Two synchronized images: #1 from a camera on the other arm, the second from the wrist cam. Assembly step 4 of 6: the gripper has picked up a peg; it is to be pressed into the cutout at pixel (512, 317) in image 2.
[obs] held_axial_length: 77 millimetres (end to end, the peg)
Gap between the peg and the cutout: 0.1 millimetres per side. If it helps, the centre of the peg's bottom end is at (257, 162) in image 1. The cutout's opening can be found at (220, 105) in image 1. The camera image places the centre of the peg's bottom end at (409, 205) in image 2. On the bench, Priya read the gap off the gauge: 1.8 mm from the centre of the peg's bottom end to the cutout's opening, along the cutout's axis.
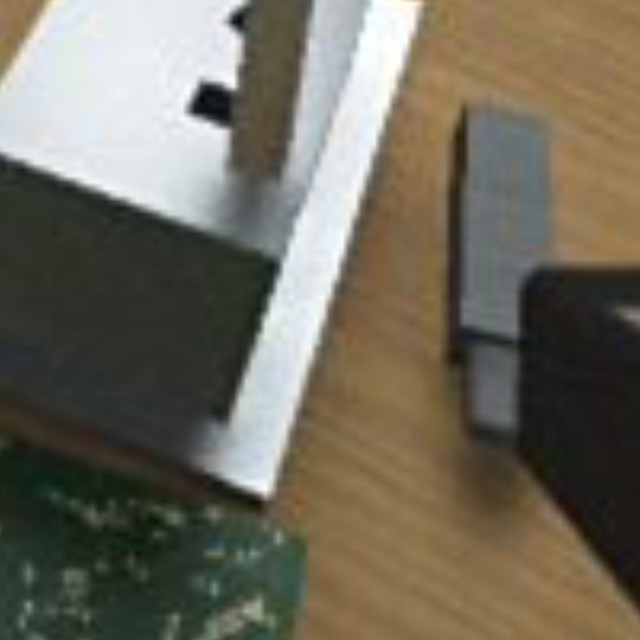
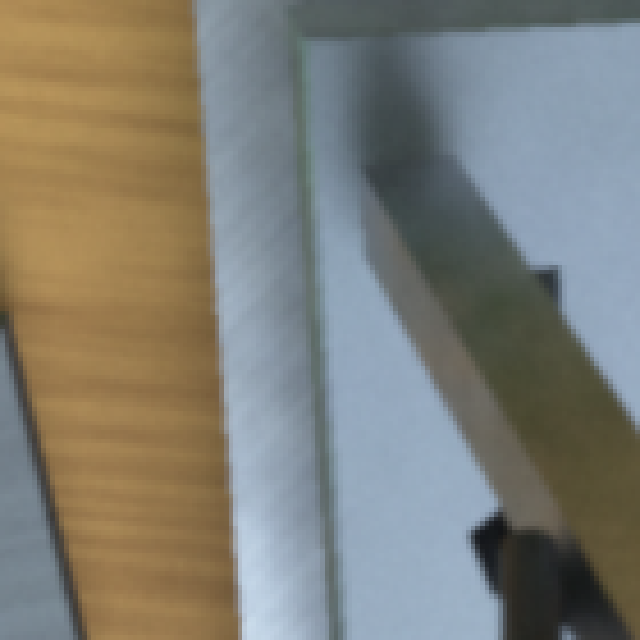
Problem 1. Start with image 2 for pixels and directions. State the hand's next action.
Tilt the peg's tail end 9° to the left and 15° toward the top of the picture, pivoting on its leading end. Shift the peg 9 mm to the right and 10 mm toward the bottom of the picture. Then slide it straight in.
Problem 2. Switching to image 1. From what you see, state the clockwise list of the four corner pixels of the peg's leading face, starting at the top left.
(235, 143), (290, 155), (280, 182), (224, 169)
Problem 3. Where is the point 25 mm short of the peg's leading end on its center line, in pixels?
(280, 5)
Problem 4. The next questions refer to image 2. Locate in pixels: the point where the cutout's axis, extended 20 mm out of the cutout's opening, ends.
(541, 363)
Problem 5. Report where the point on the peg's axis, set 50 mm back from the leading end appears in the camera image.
(580, 487)
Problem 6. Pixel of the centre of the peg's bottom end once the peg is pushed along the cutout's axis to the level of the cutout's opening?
(407, 202)
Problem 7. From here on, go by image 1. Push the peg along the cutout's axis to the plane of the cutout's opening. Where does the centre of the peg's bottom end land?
(255, 170)
